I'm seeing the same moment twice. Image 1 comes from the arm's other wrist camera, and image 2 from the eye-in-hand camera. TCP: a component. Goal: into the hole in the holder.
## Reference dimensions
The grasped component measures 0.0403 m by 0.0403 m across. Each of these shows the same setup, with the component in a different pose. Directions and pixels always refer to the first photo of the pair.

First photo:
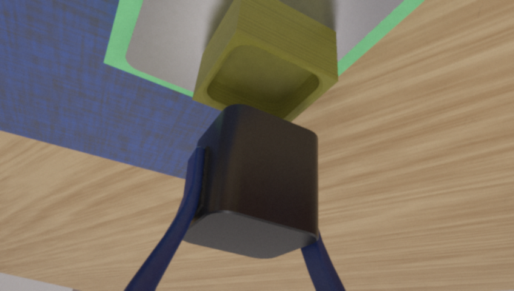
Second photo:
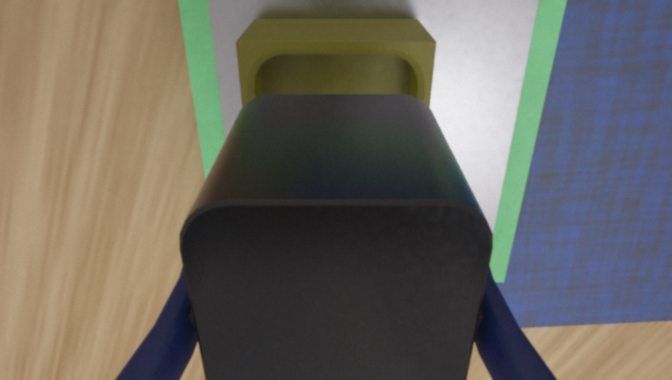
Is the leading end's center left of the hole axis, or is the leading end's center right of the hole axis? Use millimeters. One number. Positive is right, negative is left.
0.0
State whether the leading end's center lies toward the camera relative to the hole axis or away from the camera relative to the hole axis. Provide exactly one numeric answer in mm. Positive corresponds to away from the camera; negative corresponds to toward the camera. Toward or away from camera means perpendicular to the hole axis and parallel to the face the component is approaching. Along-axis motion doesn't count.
0.0
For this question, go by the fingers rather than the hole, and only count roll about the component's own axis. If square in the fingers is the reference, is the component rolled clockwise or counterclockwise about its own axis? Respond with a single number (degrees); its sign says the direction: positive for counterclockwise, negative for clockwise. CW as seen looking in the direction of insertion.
0
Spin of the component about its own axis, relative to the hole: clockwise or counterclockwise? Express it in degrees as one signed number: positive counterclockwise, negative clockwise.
0
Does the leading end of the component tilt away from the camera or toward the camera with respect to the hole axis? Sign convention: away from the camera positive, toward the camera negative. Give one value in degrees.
0

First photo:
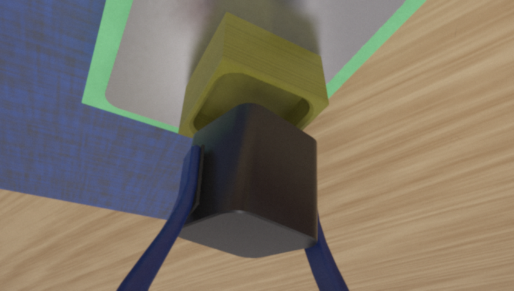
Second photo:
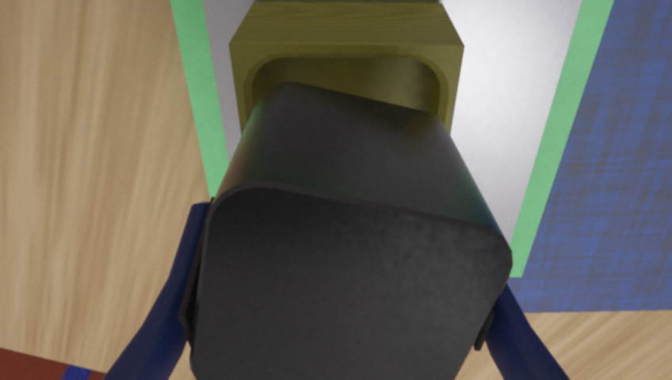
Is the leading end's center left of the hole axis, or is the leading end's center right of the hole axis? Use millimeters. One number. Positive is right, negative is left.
1.9
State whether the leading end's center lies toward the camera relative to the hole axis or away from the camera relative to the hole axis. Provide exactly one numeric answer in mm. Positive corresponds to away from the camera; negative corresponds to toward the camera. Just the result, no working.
-1.2
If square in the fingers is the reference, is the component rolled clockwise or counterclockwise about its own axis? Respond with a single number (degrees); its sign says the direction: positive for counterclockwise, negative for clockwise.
-13
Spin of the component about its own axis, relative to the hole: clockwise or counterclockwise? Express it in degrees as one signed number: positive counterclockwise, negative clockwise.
-13
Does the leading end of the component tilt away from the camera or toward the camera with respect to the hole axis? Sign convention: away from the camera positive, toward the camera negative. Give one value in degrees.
-6

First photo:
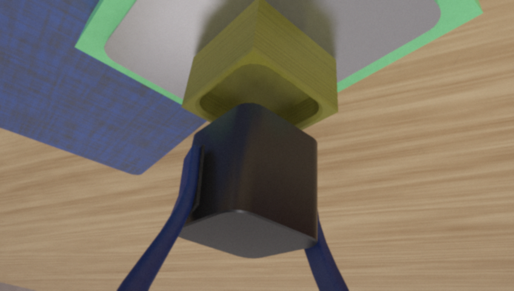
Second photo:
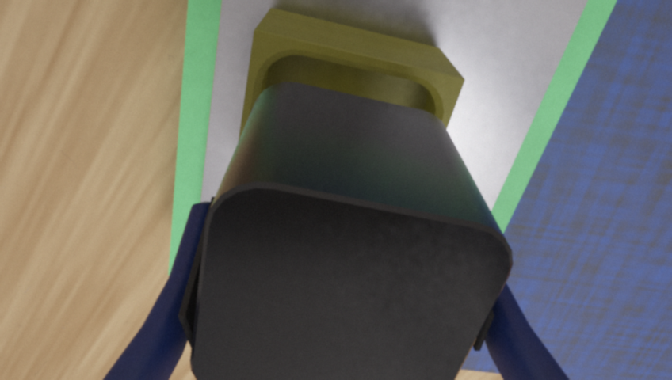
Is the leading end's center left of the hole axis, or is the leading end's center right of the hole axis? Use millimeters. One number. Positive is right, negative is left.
0.0
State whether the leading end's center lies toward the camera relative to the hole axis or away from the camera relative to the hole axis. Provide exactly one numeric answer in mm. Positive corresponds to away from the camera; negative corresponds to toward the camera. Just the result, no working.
0.0
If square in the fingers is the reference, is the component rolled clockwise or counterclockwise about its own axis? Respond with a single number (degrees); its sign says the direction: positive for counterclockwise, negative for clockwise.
-13
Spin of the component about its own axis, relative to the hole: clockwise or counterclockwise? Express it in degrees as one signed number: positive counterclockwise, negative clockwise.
0
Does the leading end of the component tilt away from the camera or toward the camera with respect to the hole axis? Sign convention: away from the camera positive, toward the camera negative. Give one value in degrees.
0

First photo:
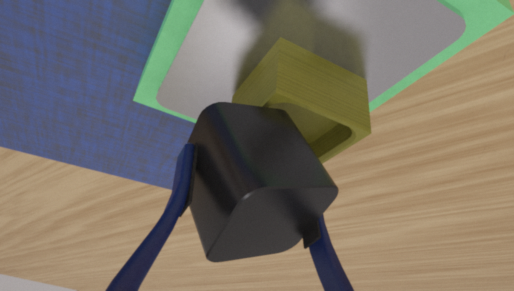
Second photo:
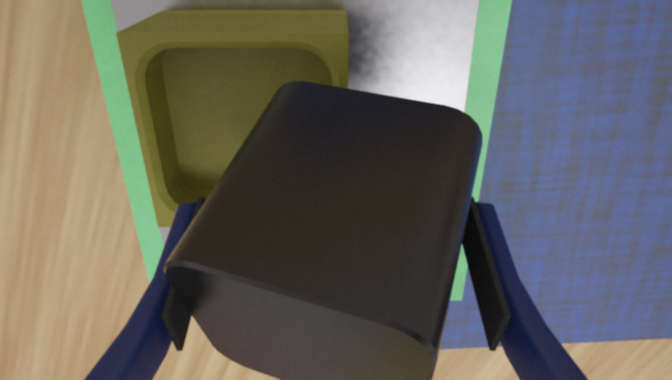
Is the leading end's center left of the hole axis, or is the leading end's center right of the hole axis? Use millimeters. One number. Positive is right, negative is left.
-25.9
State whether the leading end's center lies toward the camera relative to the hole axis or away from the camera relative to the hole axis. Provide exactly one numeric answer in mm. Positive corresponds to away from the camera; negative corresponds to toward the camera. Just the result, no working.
-13.7
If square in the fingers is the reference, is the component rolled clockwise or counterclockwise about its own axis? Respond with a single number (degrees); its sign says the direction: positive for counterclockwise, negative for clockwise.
4
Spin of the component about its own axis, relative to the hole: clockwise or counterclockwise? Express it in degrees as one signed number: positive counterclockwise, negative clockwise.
0
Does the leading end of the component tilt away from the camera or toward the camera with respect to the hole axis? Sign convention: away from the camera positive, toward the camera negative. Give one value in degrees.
12
